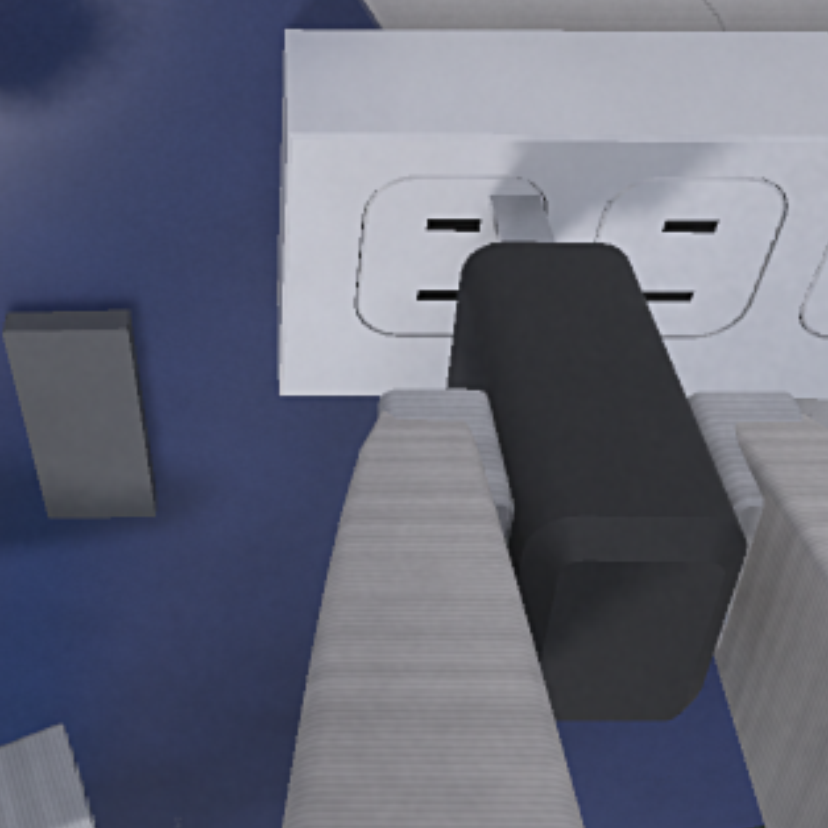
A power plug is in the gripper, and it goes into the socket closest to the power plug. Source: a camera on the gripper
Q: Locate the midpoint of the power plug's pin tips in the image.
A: (507, 241)
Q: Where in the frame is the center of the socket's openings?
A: (447, 261)
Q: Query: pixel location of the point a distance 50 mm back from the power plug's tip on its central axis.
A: (586, 519)
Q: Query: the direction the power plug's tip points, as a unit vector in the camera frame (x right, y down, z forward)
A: [0.01, -0.58, 0.81]
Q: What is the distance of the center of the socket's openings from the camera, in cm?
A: 17.4 cm
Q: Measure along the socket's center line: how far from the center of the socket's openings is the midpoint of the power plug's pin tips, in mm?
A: 1 mm
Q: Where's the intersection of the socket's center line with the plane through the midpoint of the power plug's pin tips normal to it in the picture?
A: (448, 267)
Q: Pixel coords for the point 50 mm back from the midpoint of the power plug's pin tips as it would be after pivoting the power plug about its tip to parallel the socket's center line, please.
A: (574, 572)
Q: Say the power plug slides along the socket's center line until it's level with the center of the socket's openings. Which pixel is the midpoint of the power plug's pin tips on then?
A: (505, 234)
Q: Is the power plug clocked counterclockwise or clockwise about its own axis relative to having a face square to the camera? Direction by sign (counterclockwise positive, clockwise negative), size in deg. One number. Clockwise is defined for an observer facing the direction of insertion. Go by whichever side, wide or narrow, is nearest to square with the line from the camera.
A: -20
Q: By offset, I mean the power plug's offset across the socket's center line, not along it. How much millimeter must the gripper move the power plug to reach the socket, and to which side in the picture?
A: 8 mm to the left
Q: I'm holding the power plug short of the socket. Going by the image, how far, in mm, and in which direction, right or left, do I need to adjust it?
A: 8 mm, left
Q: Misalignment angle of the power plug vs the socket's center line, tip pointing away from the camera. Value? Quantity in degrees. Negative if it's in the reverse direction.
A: 9
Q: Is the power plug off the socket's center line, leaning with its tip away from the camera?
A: yes
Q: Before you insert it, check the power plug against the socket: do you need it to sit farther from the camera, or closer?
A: Farther
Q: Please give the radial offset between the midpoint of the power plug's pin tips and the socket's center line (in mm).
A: 8 mm
